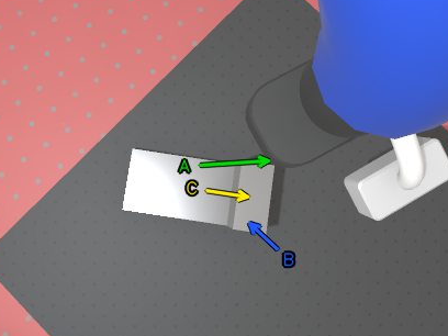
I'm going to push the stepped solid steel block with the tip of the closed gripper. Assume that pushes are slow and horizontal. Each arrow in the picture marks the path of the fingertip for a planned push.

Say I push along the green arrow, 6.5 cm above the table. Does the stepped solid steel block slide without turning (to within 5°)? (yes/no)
no

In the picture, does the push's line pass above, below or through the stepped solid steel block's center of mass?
Above it

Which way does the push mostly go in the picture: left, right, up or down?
right
